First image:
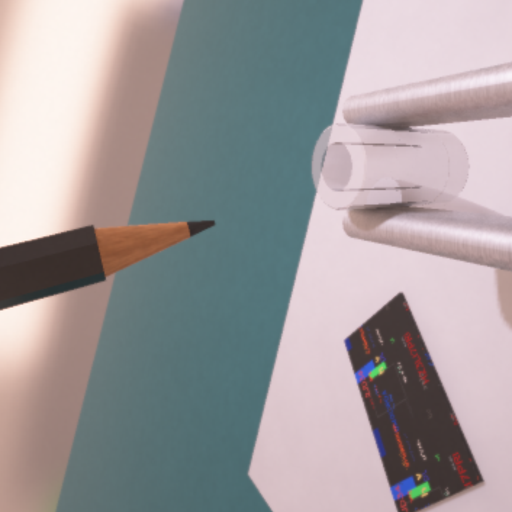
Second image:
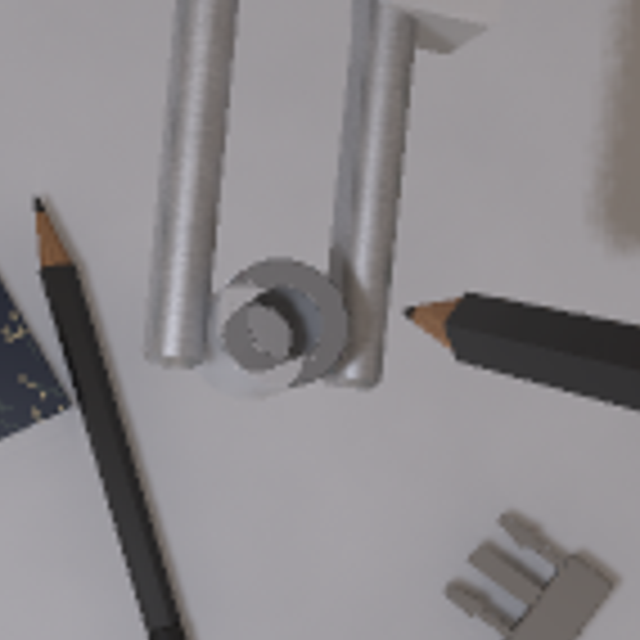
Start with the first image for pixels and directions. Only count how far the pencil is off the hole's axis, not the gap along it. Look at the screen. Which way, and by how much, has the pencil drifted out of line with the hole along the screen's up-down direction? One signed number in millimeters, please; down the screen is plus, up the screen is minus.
+10.6 mm

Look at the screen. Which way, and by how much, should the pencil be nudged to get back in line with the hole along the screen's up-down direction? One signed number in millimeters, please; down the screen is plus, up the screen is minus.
-10.6 mm

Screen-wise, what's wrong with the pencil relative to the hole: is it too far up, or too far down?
It's too far down on the screen.

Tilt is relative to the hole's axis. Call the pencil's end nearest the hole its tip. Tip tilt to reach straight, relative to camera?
11.2° away from the camera.

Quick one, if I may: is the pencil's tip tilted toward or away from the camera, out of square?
Toward

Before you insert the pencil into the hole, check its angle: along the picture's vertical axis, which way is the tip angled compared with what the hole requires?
Up
